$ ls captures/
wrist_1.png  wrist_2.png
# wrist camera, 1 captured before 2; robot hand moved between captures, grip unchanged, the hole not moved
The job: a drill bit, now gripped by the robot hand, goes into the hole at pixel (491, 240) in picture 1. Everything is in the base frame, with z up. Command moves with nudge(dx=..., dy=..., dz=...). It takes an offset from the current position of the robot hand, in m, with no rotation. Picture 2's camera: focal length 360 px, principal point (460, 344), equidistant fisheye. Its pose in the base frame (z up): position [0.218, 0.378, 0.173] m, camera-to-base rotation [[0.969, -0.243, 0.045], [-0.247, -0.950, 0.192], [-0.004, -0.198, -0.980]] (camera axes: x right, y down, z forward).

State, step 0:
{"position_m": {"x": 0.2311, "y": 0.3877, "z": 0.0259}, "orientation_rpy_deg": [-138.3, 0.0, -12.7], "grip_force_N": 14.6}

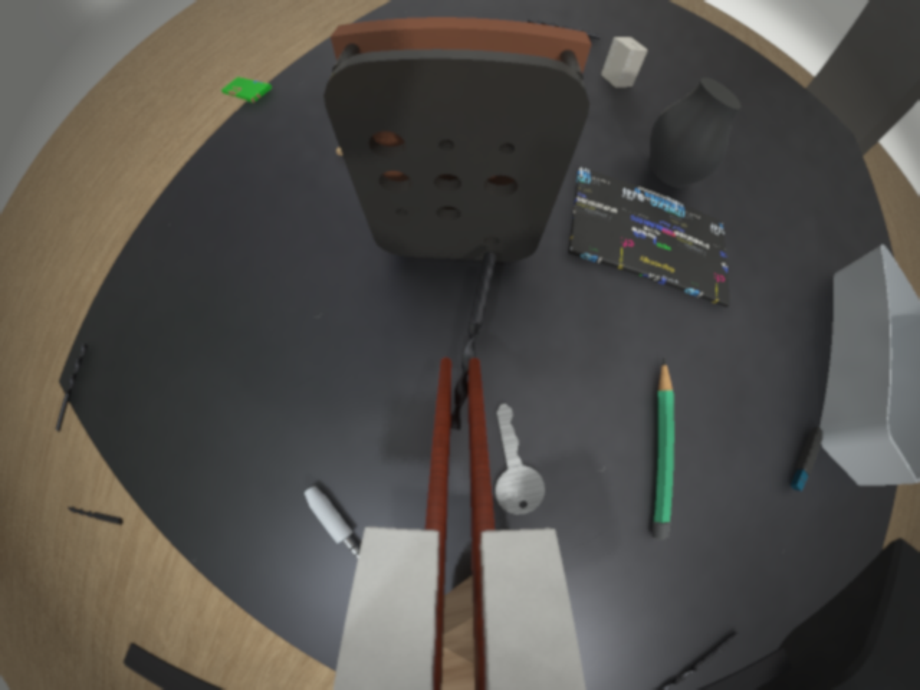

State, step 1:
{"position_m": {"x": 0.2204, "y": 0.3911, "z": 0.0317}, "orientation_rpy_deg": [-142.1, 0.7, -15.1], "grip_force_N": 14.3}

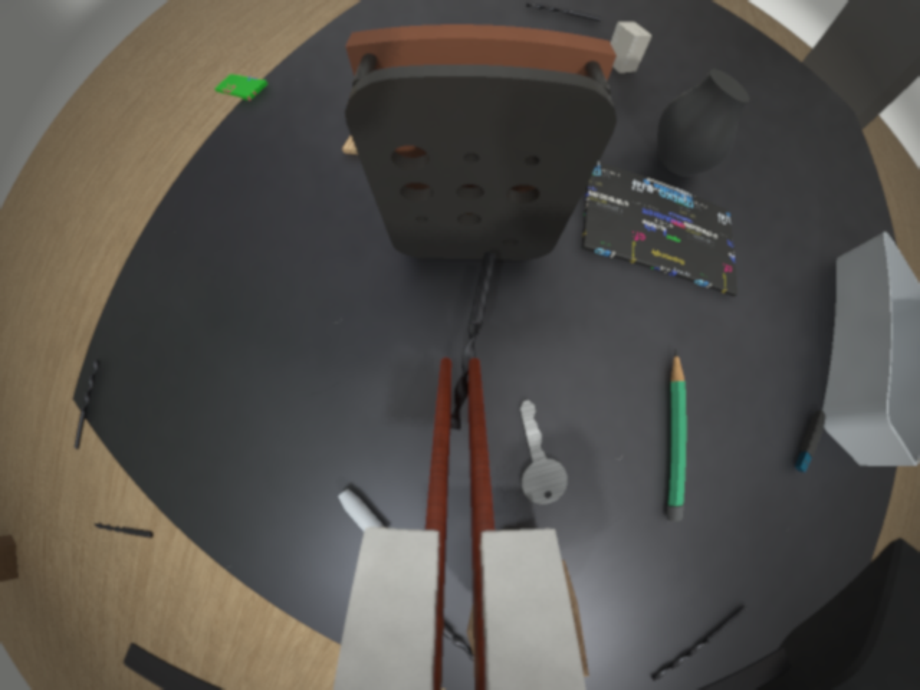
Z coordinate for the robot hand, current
0.0317
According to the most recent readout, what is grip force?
14.3 N
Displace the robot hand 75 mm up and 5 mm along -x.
nudge(dx=-0.0050, dy=0.0000, dz=0.0750)
